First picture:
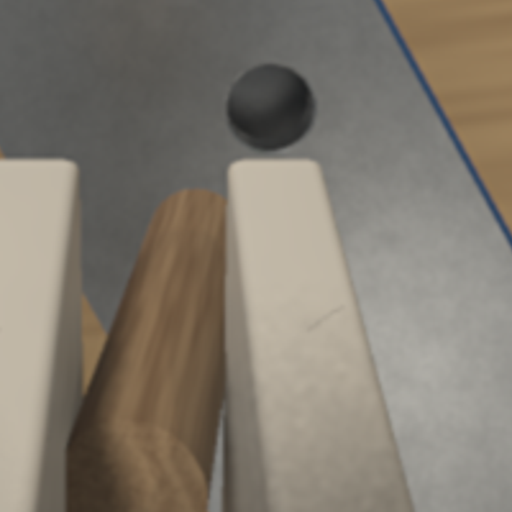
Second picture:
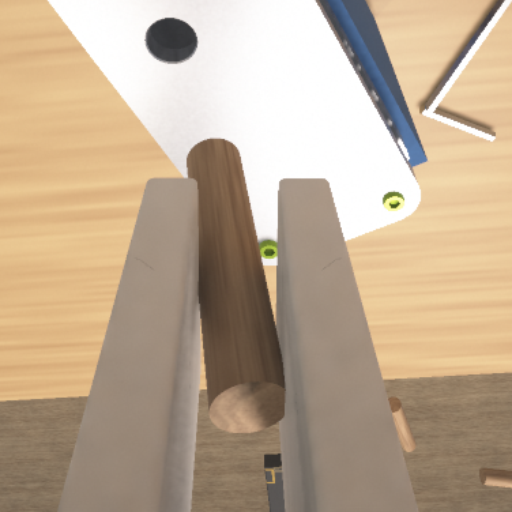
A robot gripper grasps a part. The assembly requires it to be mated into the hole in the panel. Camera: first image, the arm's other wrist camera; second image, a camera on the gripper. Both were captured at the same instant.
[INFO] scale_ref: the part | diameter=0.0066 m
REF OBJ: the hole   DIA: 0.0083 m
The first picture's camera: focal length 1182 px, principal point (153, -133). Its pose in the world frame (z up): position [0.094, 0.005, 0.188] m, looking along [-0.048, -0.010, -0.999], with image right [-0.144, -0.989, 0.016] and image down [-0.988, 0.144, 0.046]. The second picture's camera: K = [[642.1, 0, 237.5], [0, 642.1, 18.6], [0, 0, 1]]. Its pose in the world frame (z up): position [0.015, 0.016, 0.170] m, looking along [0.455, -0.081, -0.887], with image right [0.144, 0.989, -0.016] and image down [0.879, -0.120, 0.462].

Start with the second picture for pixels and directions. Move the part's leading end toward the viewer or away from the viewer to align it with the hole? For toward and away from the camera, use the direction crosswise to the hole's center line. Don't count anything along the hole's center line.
away
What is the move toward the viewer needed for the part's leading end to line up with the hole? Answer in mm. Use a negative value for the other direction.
-2.3
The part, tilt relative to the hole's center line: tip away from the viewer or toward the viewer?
away
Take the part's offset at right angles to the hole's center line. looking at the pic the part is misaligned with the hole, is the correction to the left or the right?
to the left
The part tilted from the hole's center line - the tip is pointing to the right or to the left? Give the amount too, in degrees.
left, 8 deg
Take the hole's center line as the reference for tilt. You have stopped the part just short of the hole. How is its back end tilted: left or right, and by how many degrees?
Right, 8°
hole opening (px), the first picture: (270, 108)
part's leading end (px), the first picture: (197, 236)
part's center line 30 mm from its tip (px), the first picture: (132, 486)
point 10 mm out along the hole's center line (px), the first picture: (284, 137)
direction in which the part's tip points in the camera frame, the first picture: [0.13, -0.05, 0.99]
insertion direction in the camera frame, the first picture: [-0.02, -0.05, 1.00]
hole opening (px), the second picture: (171, 41)
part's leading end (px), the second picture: (213, 159)
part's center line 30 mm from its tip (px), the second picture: (249, 399)
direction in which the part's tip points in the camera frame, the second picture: [-0.13, -0.45, 0.88]
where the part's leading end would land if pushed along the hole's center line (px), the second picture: (223, 36)
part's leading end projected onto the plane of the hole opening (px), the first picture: (179, 119)
